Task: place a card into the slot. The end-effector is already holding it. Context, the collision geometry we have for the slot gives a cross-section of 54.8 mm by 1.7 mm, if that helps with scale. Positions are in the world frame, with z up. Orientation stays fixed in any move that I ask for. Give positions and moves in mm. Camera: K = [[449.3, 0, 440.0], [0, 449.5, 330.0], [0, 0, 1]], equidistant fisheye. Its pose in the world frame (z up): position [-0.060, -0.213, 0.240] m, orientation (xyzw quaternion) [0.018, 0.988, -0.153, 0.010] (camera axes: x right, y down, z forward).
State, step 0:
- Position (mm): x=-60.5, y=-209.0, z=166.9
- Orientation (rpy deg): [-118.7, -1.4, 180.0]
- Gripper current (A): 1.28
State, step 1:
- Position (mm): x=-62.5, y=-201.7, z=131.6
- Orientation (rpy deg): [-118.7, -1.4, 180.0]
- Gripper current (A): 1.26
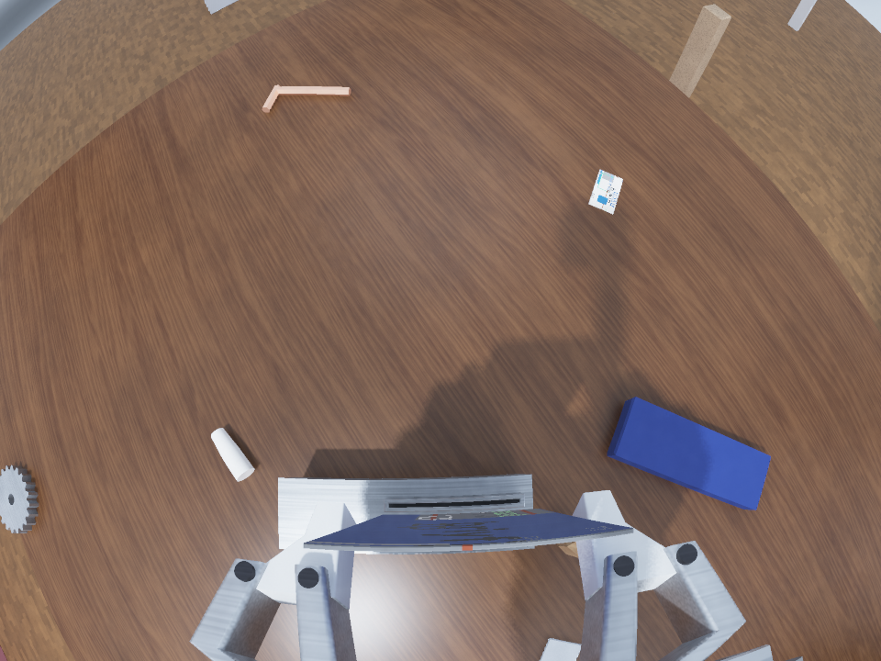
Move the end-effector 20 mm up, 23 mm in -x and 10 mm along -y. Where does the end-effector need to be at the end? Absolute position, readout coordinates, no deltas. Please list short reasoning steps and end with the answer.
Now at x=-62.5, y=-201.7, z=131.6
Move by x=-23.0, y=-10.0, z=20.0
x: -62.5 - 23.0 = -85.5
y: -201.7 - 10.0 = -211.7
z: 131.6 + 20.0 = 151.6
Answer: x=-85.5, y=-211.7, z=151.6
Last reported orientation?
[-118.7, -1.4, 180.0]
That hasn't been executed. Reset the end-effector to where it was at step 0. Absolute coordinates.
x=-60.5, y=-209.0, z=166.9
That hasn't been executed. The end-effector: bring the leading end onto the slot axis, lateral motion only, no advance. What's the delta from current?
x=1.9, y=-1.1, z=0.0
